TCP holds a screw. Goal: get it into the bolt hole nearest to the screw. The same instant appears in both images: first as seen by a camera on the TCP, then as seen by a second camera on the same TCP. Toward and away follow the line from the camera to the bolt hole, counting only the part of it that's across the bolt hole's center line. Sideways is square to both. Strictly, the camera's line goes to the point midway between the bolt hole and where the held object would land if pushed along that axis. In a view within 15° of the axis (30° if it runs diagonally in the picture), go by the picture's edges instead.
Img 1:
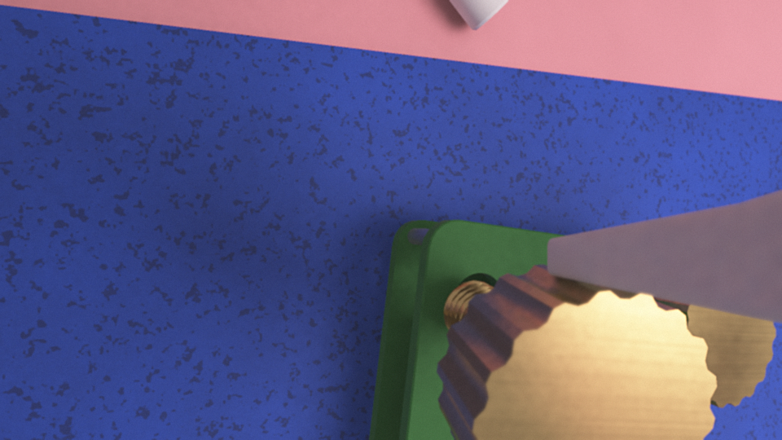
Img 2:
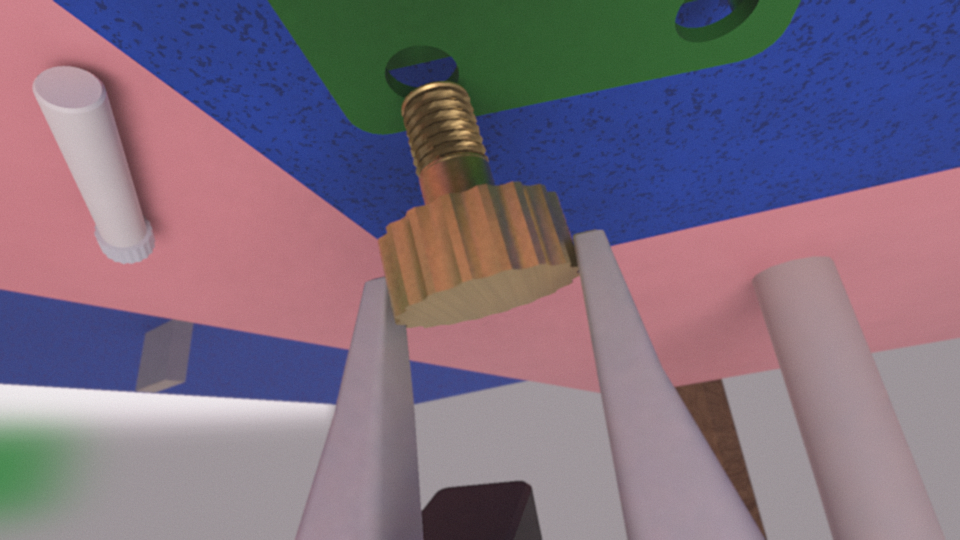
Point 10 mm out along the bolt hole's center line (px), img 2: [424, 111]
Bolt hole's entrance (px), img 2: [422, 75]
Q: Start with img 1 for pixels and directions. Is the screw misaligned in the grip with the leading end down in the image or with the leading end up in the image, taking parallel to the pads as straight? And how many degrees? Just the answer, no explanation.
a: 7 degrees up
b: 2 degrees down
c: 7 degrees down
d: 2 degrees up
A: a
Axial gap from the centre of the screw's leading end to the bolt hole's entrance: 4 mm
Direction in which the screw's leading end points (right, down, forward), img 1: [-0.19, -0.12, 0.97]
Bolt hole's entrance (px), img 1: [479, 303]
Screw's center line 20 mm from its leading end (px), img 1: [509, 343]
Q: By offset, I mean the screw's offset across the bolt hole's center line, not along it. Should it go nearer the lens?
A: No
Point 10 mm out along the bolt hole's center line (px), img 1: [501, 310]
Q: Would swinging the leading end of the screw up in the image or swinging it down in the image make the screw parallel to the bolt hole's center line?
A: Down
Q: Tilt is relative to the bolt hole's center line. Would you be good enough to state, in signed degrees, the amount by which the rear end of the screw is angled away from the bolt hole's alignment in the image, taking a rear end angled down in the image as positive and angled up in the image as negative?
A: +10°
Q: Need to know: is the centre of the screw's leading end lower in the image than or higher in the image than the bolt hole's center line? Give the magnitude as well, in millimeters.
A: 2 mm lower
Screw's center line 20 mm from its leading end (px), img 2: [456, 181]
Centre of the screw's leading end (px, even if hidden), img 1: [471, 309]
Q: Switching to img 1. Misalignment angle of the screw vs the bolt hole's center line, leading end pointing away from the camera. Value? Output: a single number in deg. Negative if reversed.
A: 6
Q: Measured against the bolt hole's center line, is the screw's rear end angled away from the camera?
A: No
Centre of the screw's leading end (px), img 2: [434, 102]
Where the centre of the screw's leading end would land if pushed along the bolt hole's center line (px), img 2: [433, 89]
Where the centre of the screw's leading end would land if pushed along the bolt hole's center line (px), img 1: [463, 306]
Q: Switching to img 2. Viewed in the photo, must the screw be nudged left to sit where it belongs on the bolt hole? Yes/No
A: Yes
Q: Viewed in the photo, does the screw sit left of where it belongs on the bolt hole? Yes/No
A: No
